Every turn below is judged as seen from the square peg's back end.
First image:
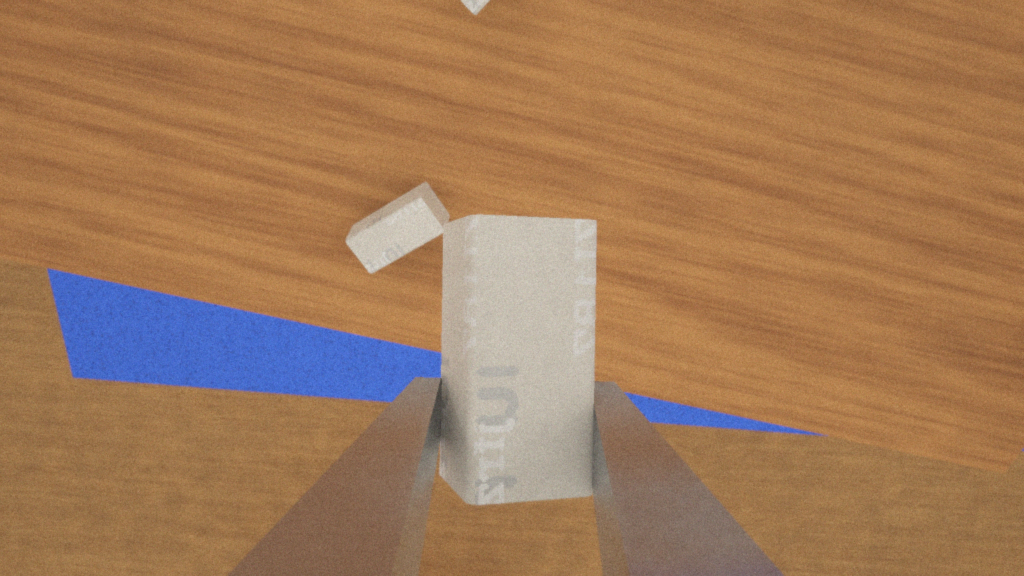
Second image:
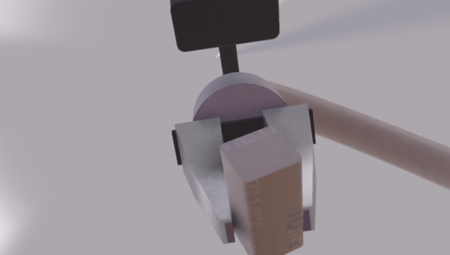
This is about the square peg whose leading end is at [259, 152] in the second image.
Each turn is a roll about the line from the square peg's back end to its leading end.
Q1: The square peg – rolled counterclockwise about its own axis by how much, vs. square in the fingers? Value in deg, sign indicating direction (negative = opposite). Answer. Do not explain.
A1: -19
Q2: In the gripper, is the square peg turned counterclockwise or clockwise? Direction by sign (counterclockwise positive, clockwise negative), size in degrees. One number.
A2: -19
